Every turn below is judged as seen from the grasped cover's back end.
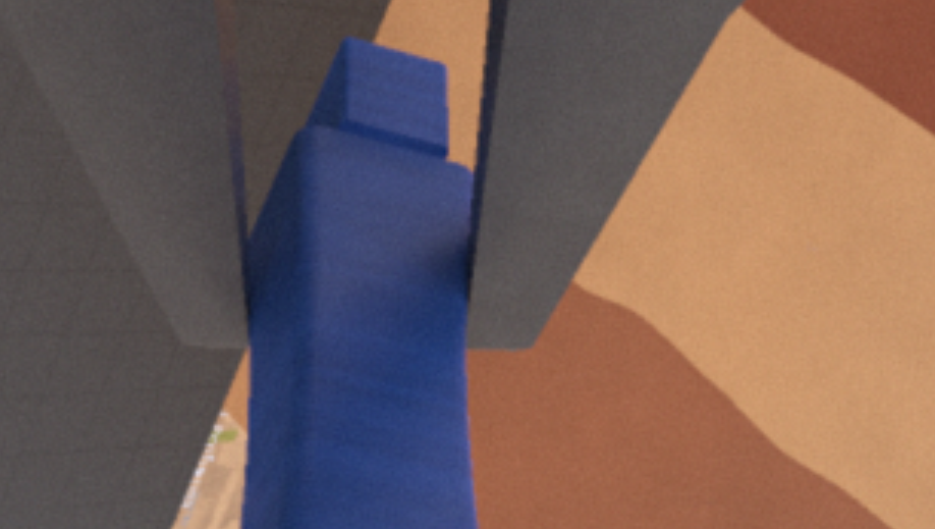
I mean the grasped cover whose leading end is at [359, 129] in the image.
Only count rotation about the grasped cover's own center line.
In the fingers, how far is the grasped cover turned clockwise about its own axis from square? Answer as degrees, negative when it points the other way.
19
